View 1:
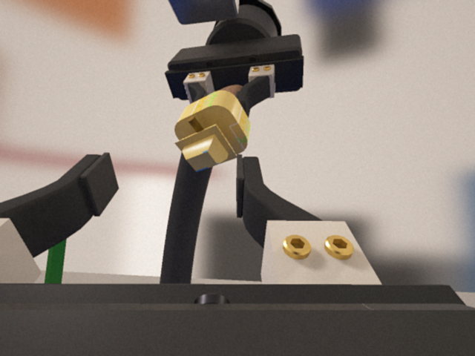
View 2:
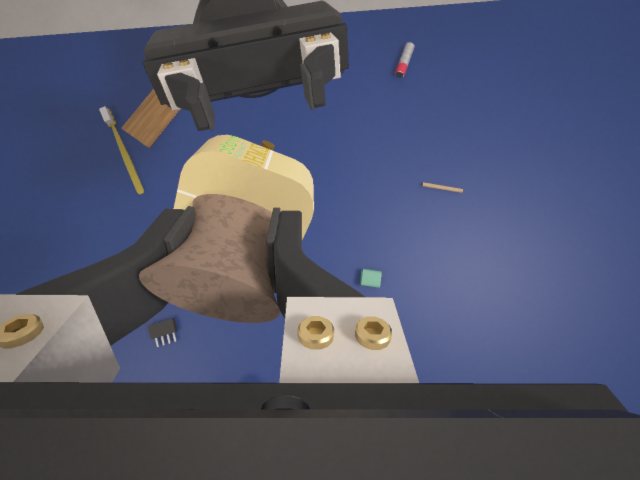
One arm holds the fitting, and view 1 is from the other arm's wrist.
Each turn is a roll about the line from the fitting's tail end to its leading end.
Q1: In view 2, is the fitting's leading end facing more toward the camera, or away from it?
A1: away
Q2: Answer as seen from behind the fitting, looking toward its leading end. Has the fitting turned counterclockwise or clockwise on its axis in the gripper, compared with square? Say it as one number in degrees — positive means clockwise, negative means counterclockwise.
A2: 21
